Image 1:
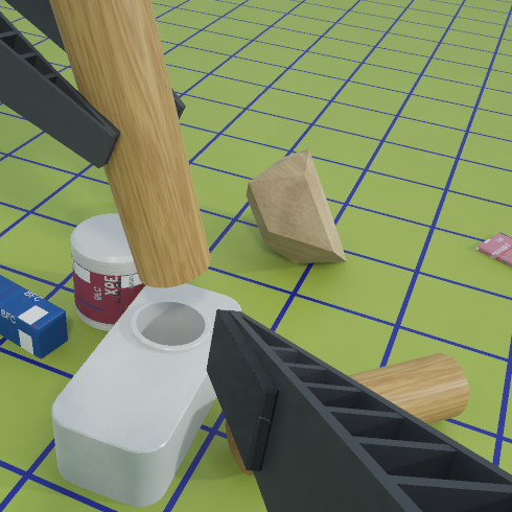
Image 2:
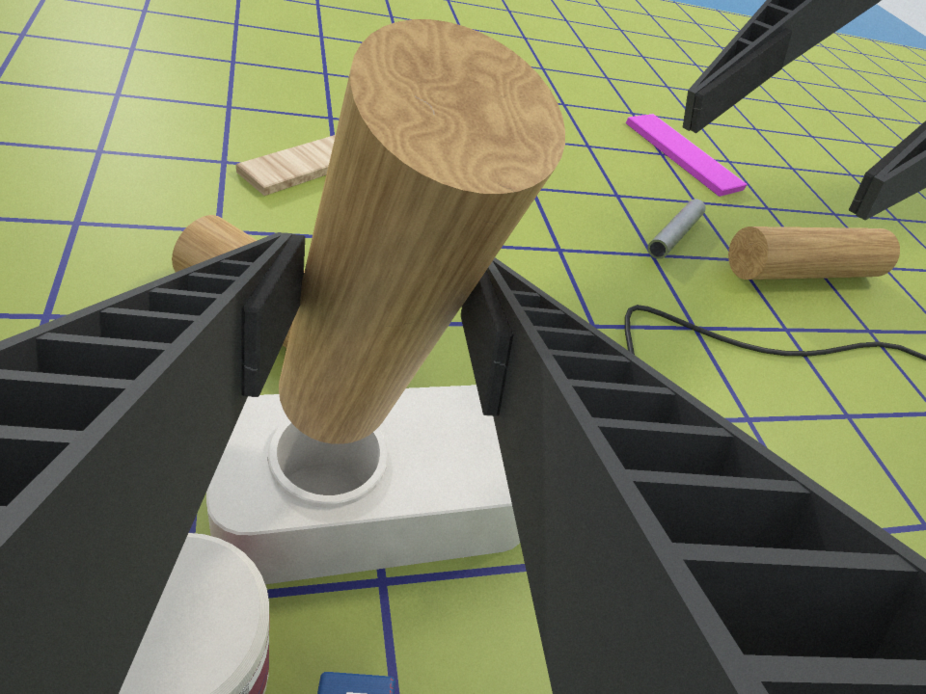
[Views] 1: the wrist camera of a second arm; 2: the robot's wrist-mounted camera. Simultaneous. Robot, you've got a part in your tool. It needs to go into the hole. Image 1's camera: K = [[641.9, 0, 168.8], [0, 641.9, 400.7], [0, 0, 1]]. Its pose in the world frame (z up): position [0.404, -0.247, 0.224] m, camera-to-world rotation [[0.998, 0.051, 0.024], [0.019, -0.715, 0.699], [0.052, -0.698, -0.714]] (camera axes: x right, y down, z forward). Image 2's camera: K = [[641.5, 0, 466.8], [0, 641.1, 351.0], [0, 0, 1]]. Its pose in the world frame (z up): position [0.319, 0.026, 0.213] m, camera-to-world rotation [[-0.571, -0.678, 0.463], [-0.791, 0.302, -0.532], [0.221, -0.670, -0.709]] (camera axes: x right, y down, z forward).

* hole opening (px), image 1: (170, 322)
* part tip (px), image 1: (174, 266)
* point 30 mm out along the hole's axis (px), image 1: (174, 262)
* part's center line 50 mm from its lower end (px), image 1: (139, 141)
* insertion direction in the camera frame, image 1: [-0.05, 0.70, 0.71]
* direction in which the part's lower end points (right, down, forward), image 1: [0.24, 0.72, 0.65]
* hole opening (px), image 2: (329, 450)
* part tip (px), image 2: (336, 390)
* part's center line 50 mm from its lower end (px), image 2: (378, 294)
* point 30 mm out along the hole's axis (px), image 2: (337, 385)
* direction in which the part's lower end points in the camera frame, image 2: [-0.33, 0.42, 0.84]
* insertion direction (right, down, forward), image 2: [-0.22, 0.67, 0.71]
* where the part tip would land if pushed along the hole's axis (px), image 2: (329, 450)
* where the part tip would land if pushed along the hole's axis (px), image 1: (170, 322)
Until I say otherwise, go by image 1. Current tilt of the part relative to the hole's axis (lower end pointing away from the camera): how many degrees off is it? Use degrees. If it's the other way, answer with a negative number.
-3
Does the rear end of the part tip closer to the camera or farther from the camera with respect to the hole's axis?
farther
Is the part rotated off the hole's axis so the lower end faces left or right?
right
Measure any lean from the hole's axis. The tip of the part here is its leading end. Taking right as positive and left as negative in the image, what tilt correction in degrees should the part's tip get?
-17°
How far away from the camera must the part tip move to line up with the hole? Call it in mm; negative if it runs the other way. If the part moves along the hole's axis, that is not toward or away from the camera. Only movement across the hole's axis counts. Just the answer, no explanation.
0.0
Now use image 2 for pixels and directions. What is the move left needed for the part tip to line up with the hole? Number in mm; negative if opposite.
0.0
